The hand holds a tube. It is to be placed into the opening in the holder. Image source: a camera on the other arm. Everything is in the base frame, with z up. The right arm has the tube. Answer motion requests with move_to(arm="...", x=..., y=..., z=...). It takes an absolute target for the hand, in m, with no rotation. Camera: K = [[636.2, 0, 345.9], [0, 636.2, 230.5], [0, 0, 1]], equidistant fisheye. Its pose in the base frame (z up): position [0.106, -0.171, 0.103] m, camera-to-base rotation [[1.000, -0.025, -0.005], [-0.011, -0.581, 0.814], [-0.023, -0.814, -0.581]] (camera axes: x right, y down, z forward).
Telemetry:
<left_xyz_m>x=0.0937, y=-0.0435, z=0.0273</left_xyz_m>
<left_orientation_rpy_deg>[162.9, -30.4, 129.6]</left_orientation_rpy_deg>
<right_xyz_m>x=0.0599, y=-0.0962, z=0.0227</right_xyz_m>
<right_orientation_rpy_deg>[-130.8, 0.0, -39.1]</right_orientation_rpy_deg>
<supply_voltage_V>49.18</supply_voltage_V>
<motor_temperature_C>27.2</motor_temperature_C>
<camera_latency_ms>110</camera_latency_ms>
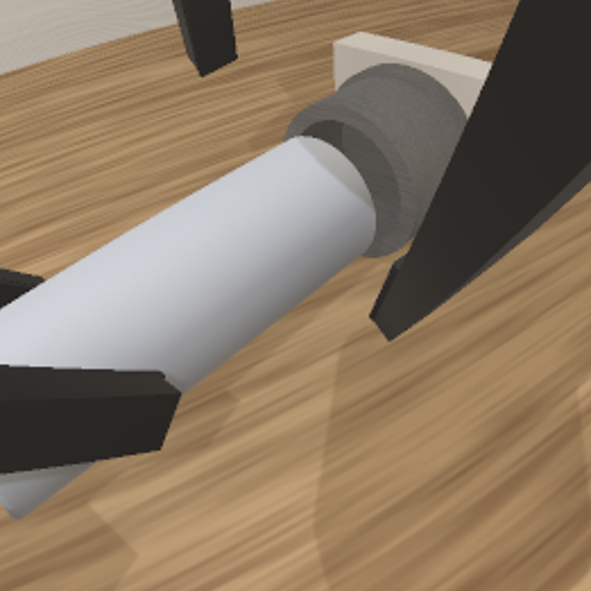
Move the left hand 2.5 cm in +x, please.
move_to(arm="left", x=0.1187, y=-0.0435, z=0.0273)
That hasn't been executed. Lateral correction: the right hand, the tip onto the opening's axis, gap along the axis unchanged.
move_to(arm="right", x=0.0599, y=-0.0962, z=0.0228)
